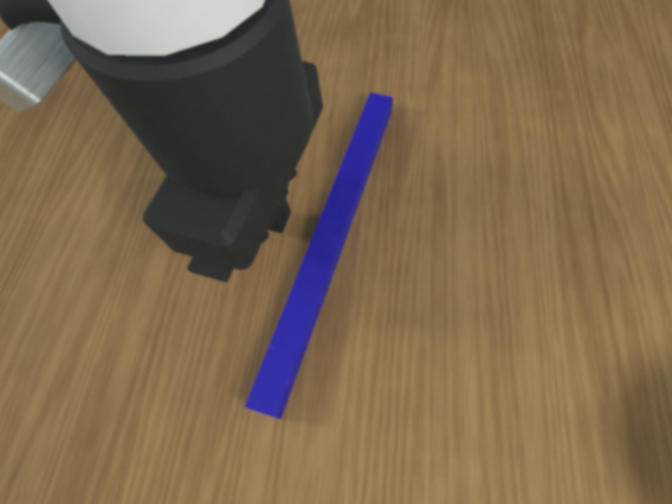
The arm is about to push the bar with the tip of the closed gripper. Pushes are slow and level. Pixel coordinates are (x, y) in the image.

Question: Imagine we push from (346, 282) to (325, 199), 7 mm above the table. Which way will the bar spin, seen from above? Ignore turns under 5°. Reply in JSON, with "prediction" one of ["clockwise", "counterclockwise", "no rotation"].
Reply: {"prediction": "no rotation"}
